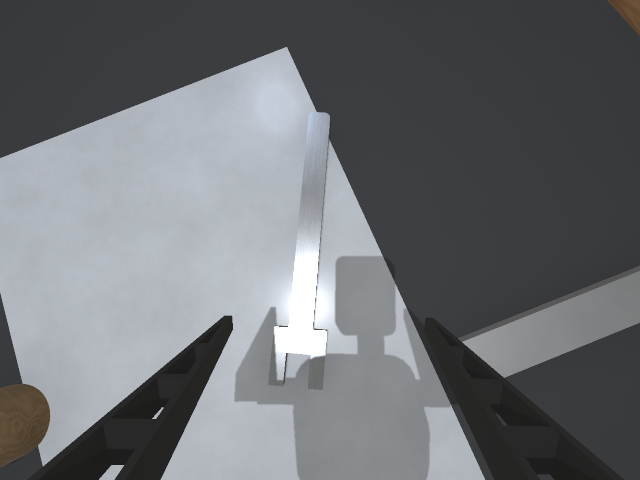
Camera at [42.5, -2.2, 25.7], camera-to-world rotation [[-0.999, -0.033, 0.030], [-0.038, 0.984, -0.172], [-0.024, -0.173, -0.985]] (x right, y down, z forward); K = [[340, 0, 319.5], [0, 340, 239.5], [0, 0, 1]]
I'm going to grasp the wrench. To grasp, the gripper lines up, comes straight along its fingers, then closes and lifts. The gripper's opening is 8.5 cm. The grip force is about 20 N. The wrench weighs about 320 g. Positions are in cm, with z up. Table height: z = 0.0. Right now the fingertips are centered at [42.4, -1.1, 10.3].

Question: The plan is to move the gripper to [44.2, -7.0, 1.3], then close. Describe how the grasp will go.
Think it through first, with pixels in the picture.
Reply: Open fingertips: [249, 231] and [365, 232]
Their height above the table: 1.3 cm
Way in: clear.
Between the pads: nothing. They close 0.1 cm short of it.
Answer: The fingers miss it, and close on air.
